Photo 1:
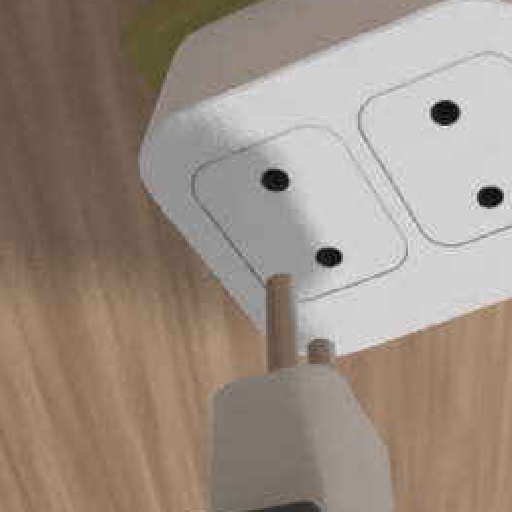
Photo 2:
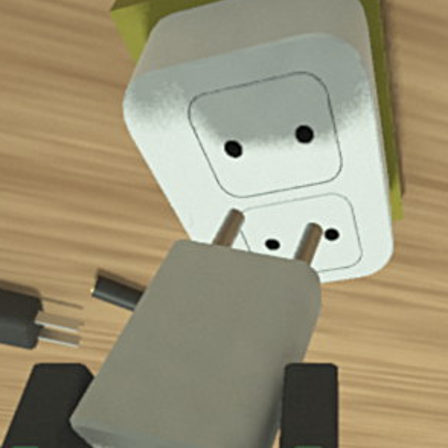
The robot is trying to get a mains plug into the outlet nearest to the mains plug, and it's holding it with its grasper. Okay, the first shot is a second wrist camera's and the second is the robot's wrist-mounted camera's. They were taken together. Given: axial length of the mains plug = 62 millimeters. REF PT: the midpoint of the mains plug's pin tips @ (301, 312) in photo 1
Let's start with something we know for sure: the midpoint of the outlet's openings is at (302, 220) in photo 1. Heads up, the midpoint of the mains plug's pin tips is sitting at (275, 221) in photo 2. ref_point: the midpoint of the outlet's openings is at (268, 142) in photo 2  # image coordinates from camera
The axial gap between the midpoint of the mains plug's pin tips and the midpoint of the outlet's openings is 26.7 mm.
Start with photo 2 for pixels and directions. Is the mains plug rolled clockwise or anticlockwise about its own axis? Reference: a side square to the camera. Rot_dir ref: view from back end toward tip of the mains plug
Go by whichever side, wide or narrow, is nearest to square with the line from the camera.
Anticlockwise
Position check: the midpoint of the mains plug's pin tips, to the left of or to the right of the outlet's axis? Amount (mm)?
Right, 4.0 mm
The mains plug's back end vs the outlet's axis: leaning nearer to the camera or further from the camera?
Further
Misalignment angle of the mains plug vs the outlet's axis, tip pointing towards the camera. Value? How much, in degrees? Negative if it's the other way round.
6
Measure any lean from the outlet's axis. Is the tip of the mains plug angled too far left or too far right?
Too far right
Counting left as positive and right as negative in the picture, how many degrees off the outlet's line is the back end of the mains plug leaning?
13°
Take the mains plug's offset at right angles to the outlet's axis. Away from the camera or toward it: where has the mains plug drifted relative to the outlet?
Away from it
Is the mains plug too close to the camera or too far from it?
Too far
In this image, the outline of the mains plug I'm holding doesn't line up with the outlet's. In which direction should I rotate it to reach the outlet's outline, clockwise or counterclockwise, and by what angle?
Counterclockwise, 12°.
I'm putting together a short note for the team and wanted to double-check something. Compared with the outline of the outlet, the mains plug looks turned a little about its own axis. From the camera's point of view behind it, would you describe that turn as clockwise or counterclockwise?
Clockwise
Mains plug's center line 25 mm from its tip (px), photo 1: (308, 473)
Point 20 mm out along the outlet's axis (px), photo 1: (292, 300)
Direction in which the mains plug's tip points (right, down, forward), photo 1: [-0.14, -0.76, 0.64]
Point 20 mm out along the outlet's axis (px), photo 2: (261, 191)
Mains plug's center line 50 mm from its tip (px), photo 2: (191, 402)
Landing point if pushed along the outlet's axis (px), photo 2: (283, 153)
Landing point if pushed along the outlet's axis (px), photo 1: (314, 201)
